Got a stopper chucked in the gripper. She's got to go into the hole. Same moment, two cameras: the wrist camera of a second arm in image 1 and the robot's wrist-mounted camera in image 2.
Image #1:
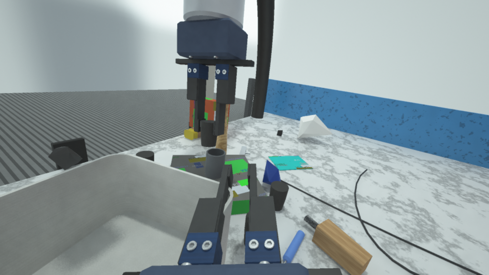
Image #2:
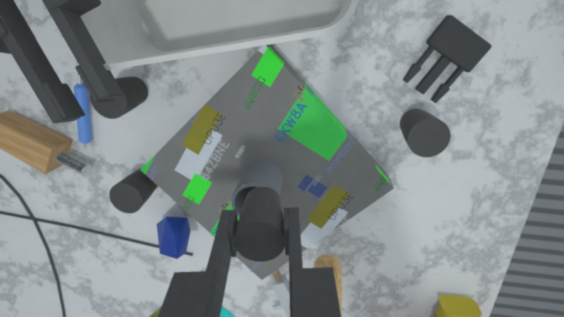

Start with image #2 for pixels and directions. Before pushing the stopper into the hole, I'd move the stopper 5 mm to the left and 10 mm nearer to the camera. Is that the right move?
No. That move goes the wrong way. Tilt the stopper's tail end 7° to the left and 4° nearer to the camera, pivoting on its leading end. Move the stopper 5 mm to the left and 10 mm further from the camera. Then push it straight in.
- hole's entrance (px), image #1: [216, 152]
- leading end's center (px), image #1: [208, 145]
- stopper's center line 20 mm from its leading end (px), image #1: [209, 130]
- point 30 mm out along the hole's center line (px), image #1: [217, 131]
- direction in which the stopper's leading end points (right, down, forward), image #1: [-0.09, 0.97, 0.21]
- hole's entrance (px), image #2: [253, 204]
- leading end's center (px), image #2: [263, 201]
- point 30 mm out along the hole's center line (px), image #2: [242, 234]
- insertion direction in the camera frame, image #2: [0.11, -0.37, 0.92]
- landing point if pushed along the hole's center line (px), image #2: [266, 192]
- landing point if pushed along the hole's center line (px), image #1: [208, 152]
